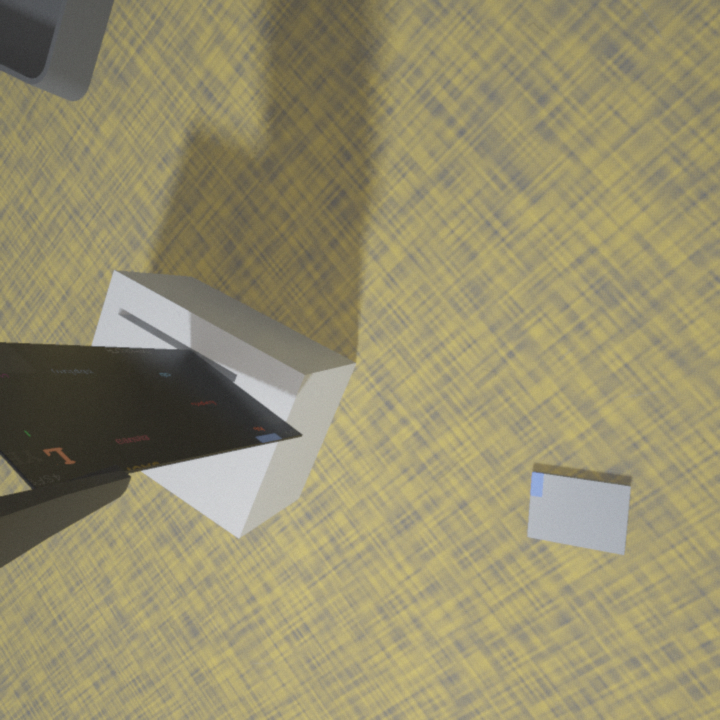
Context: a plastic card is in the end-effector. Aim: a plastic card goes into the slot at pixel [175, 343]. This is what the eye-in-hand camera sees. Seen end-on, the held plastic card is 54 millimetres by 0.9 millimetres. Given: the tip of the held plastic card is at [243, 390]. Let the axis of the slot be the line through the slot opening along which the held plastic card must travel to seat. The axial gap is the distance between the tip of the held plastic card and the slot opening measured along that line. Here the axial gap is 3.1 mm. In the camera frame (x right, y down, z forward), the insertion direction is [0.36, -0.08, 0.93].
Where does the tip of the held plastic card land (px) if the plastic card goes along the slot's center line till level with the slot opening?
[248, 389]

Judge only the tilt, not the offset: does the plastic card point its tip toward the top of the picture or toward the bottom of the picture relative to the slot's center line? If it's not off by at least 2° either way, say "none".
Down

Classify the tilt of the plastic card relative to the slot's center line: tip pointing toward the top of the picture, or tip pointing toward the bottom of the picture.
Down

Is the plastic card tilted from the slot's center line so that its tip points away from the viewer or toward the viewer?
Toward

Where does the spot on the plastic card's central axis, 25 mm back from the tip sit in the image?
[189, 394]

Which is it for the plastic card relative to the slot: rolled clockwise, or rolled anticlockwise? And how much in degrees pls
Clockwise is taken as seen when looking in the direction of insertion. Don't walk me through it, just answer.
3.8° clockwise

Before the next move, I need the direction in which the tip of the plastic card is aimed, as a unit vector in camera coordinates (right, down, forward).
[0.43, 0.02, 0.90]

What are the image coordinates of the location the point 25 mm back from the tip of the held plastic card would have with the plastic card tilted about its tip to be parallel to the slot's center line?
[194, 402]

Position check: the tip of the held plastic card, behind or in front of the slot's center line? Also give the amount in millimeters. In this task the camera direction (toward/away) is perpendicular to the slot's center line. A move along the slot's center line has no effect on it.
28 mm in front

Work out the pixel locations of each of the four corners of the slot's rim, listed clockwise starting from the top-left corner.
[120, 307], [237, 374], [234, 382], [117, 314]

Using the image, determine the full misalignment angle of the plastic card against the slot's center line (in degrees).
6.9
